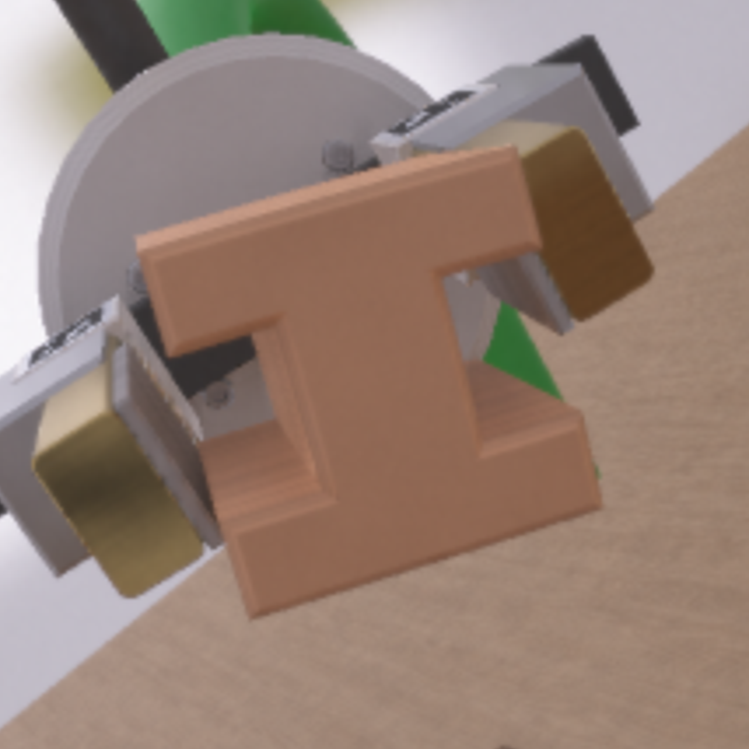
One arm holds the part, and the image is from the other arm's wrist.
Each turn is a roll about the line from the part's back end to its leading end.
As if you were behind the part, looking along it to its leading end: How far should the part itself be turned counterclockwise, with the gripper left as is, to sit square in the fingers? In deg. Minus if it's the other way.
-15.6

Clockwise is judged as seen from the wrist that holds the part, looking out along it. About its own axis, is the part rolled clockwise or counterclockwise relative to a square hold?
counterclockwise

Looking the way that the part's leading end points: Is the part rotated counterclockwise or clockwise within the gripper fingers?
counterclockwise

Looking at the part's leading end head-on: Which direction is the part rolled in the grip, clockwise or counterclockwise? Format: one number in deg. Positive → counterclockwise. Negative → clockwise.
-15.6
